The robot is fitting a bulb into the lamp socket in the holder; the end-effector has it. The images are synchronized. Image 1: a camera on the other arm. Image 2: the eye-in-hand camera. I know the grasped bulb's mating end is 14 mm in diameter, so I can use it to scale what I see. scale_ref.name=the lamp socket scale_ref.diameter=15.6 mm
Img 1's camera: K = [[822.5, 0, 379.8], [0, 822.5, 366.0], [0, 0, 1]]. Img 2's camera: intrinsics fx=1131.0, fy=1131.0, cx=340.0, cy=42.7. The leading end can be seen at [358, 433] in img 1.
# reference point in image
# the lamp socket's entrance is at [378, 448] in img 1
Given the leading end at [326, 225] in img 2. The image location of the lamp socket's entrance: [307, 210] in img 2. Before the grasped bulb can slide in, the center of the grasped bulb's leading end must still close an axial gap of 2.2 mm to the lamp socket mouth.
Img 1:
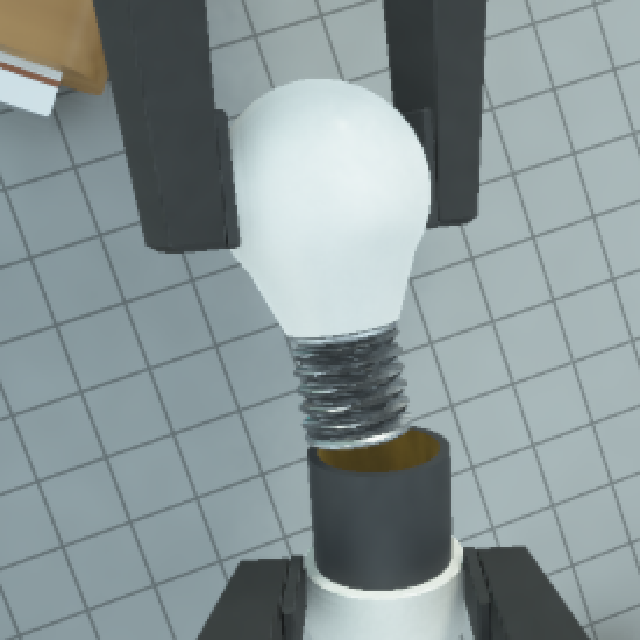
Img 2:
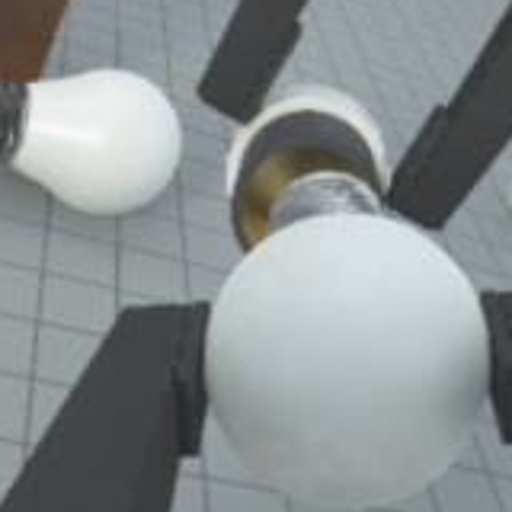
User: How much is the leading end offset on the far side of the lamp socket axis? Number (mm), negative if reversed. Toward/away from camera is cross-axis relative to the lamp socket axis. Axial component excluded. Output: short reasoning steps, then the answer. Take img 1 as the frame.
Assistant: Img 1: leading end at [358, 433], lamp socket at [378, 448]
Img 2: leading end at [326, 225], lamp socket at [307, 210]
Let g be the gap along the axis, d the offset away from img 1's camera, and s the offset to the right in img 1
s ≈ -2.5 mm
In img 1 it looks 2.0 mm out along the axis: 0.93 g + 0.37 d = 2.0
In img 2 it looks 1.6 mm out along the axis: 0.29 g + 0.84 d - 0.47 s = 1.6
Solving: g = 2.3 mm, d = -0.3 mm
So: -0.3
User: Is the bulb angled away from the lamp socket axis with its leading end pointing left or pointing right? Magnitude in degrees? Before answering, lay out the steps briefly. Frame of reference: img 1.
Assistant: Leading end at [358, 433]
30 mm back along its center line: [322, 192]
If it were straight, that would be at [345, 190]
The difference has a component of 23.9 px left
At about 8.55 px/mm, that's 23.9 / 8.55 = 2.8 mm
Its rear end leans asin(2.8 / 30) = 5° that way, so its leading end points right
So: right, 5 degrees
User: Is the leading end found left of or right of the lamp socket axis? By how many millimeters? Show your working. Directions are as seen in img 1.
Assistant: Leading end at [358, 433], lamp socket at [378, 448]
Gap along the axis ≈ 2.2 mm
Pushed straight in, it lands at [359, 449]
Its miss has a component of 19.4 px left
Scale that way ≈ 7.89 px/mm
Offset = 19.4 / 7.89 = 2.5 mm
So: left, 2.5 mm
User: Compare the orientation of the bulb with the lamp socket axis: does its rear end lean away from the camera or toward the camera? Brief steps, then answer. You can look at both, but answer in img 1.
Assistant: If it were straight, the bulb would be seen about 70° from end-on
It's seen about 73° from end-on
Its rear end leans 73 - 70 = 3° away from the camera, so its leading end points toward the camera
So: away
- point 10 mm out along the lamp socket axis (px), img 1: [375, 372]
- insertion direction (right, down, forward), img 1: [0.04, 0.96, 0.27]
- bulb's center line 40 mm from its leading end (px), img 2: [357, 419]
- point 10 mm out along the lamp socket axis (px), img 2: [307, 237]
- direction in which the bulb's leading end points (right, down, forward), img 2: [-0.07, -0.24, 0.97]
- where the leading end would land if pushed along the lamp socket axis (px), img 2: [326, 219]
